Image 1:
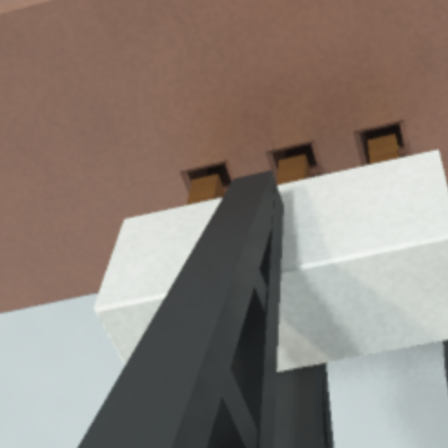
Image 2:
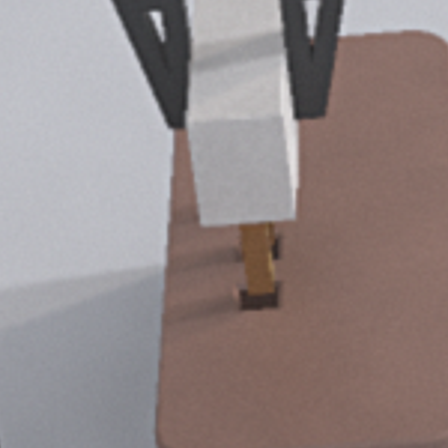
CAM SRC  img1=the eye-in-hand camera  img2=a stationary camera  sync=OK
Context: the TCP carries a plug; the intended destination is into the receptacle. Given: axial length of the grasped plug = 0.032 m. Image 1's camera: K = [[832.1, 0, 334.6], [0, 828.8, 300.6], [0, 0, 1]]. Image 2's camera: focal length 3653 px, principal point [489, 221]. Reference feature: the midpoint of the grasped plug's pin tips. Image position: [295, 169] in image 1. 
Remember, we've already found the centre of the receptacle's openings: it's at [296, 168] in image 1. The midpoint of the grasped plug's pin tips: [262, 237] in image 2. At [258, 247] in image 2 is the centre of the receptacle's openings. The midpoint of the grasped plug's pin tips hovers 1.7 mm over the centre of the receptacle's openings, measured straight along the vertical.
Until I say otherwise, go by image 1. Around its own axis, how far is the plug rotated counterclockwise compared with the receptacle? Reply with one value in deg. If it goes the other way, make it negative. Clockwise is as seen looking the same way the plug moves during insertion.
0
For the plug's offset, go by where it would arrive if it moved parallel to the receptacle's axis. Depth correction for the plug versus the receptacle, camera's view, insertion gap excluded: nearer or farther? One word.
farther
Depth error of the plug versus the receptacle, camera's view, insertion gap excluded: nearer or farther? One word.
nearer
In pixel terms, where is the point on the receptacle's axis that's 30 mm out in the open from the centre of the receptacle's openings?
[291, 304]
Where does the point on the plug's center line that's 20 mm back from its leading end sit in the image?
[291, 254]
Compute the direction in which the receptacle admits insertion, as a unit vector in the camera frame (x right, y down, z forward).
[-0.02, -0.61, 0.79]
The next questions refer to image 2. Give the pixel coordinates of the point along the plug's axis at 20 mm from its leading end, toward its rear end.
[247, 120]
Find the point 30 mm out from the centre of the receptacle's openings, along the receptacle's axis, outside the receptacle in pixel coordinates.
[235, 70]
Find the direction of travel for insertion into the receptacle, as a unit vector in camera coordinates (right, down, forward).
[0.07, 0.82, 0.57]
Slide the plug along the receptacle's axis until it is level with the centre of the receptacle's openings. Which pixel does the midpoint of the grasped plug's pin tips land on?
[264, 247]
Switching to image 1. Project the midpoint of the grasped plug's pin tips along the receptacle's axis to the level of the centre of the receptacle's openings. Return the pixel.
[295, 163]
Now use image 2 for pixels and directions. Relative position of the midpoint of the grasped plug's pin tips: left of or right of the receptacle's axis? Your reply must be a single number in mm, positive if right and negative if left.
0.7
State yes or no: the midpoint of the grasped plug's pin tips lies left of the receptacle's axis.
no
